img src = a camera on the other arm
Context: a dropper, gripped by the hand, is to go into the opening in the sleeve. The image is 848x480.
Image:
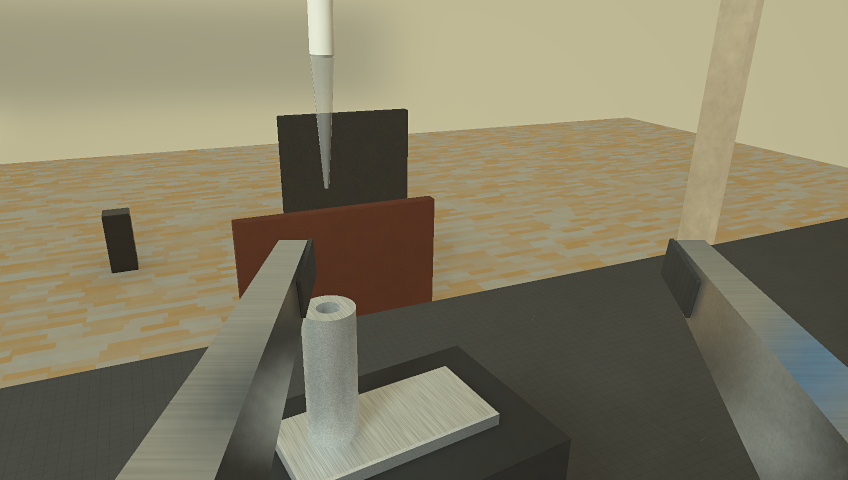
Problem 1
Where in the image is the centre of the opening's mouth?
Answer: [328, 307]

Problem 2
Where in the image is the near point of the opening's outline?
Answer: [328, 313]

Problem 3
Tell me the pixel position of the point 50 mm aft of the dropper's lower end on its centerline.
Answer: [321, 41]

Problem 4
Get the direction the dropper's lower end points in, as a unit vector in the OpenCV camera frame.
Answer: [-0.03, 0.93, 0.37]

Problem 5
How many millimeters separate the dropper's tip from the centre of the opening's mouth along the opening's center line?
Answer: 48.3 mm

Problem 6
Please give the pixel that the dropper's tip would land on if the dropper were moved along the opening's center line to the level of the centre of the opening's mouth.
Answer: [331, 307]

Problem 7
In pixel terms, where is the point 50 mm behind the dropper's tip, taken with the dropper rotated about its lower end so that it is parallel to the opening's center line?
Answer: [320, 41]

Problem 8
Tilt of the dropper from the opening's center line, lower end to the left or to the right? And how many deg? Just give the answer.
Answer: 0 deg

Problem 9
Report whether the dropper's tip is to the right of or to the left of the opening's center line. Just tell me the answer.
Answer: Right

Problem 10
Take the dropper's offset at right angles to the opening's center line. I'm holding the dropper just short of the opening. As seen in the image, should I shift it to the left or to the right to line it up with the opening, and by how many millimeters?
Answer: To the left, 1.4 mm
